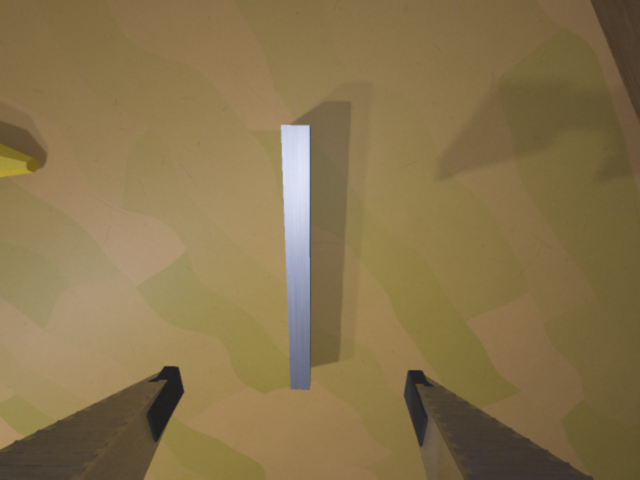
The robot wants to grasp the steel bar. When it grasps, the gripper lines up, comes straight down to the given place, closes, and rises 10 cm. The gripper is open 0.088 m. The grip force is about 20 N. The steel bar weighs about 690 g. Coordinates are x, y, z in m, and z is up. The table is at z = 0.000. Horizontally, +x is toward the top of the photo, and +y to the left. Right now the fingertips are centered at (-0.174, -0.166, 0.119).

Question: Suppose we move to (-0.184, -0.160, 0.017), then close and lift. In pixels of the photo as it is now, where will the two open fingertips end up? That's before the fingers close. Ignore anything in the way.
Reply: (241, 277) and (357, 278)

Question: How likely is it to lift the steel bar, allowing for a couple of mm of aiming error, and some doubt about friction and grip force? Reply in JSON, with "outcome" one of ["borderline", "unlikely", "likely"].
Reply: {"outcome": "likely"}

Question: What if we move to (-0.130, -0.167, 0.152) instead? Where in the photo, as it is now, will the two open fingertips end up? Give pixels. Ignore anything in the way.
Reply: (79, 352) and (471, 359)

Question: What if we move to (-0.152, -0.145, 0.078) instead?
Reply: (173, 279) and (345, 281)

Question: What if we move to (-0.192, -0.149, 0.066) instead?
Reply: (200, 327) and (347, 329)
